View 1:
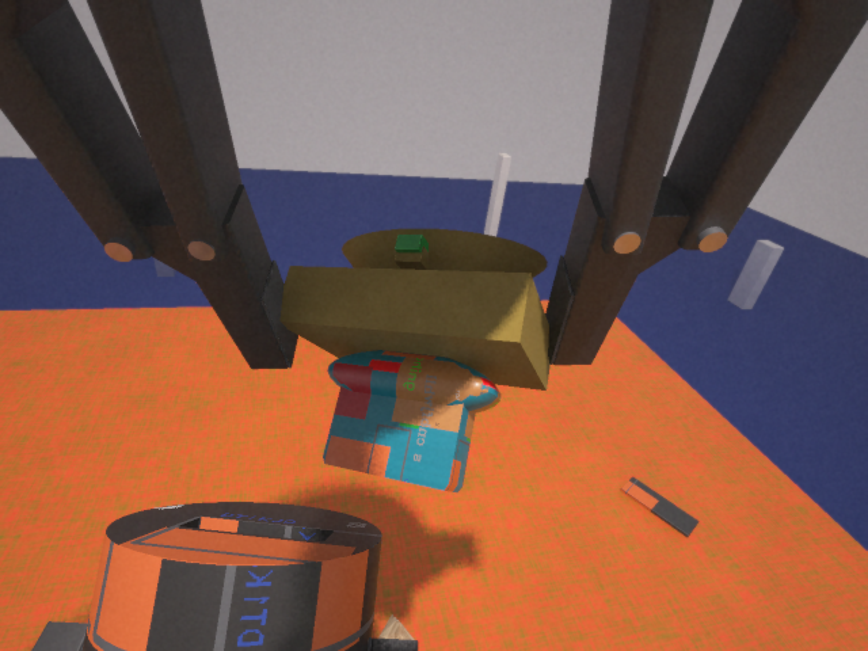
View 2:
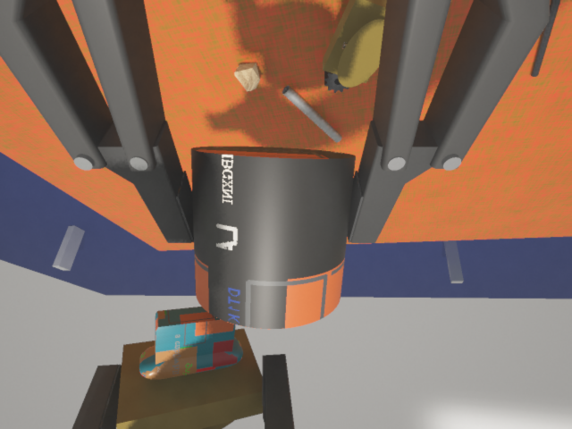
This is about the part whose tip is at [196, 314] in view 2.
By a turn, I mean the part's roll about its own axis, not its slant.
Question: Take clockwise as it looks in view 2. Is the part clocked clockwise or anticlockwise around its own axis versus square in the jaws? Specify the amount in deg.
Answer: 19.6° anticlockwise

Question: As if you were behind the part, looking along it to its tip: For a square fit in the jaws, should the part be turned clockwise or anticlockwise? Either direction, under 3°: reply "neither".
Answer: Anticlockwise
